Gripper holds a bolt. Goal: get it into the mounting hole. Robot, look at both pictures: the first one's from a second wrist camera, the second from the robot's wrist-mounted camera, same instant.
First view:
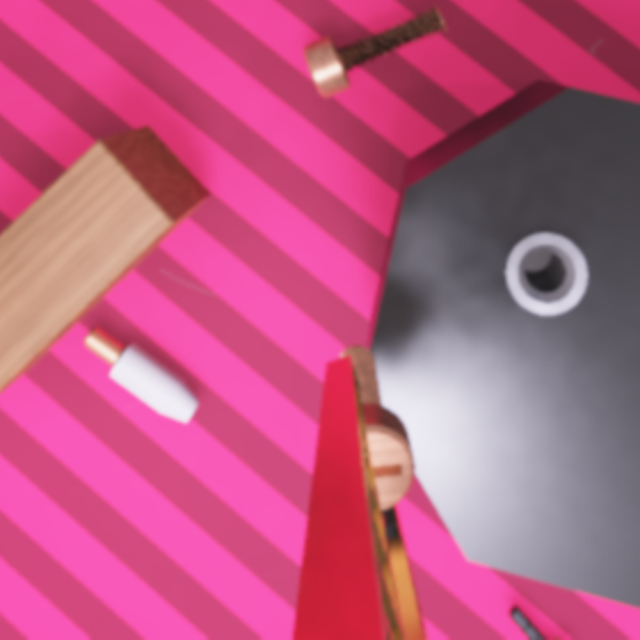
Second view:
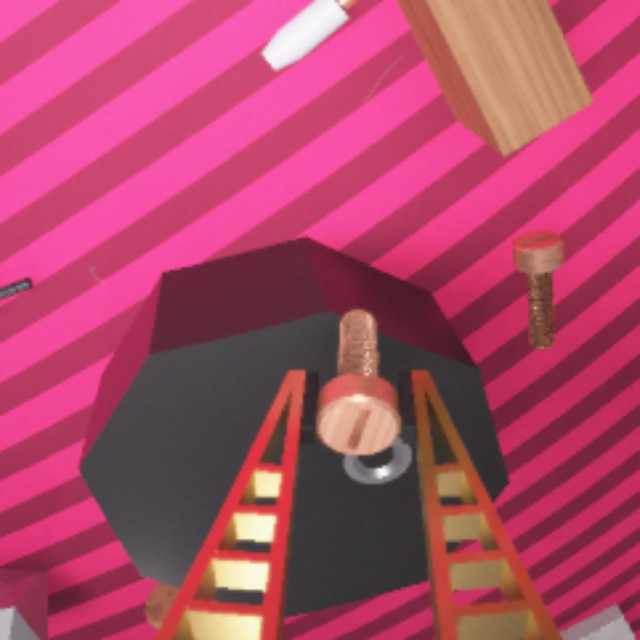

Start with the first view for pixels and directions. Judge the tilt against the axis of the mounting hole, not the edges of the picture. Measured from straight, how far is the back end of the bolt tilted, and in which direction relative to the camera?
9.0°, away from the camera
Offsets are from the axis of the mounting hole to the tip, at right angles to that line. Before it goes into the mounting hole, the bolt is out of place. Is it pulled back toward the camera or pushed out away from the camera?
Pushed out
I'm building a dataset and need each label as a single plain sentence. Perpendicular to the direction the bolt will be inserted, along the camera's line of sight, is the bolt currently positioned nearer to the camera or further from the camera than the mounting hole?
It is positioned further from the camera.
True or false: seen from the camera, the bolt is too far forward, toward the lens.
False
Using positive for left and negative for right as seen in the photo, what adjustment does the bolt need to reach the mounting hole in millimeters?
-42.7 mm
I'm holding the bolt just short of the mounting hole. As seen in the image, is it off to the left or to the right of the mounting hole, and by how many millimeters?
To the left, 42.7 mm
